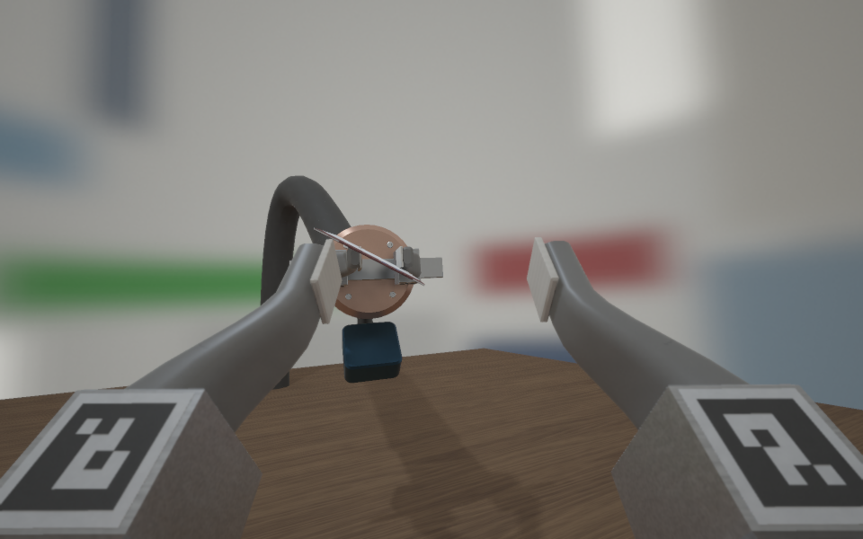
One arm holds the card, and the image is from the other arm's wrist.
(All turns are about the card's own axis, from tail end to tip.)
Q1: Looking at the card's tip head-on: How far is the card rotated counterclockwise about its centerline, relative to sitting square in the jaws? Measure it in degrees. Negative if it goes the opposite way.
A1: -28
